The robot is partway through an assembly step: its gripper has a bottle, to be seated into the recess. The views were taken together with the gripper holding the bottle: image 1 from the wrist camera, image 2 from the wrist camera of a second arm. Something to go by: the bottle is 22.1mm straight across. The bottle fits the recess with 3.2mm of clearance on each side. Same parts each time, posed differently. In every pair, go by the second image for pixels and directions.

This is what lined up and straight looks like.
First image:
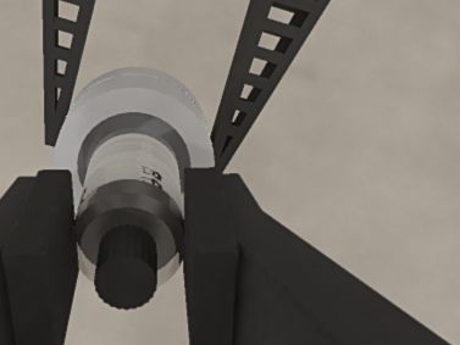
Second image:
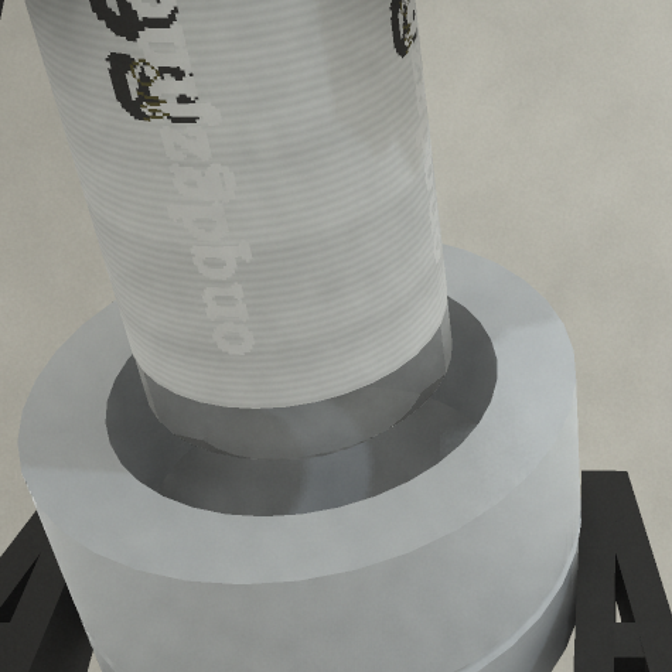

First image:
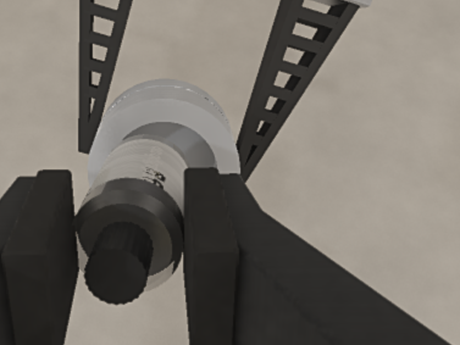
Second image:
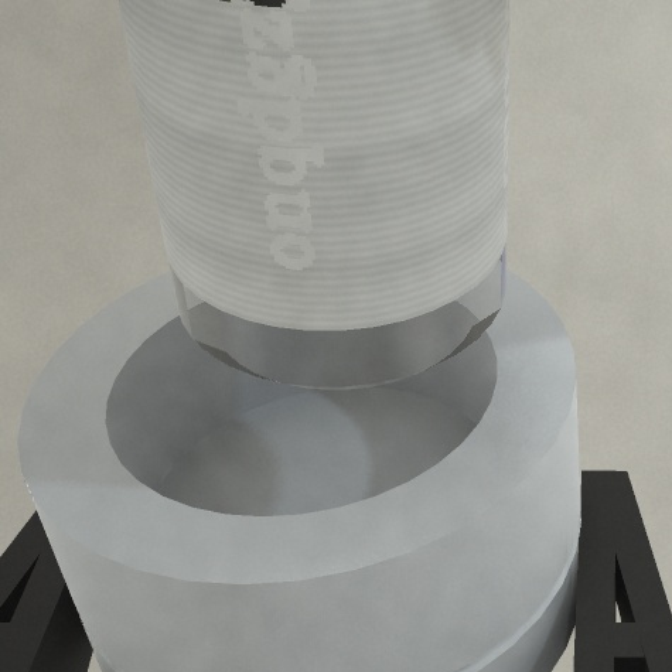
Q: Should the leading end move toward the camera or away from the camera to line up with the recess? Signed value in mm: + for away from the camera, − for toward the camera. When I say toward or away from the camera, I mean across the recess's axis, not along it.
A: +3
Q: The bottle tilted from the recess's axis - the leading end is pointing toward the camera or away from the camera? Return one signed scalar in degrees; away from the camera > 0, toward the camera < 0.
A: +2.2
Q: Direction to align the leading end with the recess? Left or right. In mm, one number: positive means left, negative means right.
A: +4
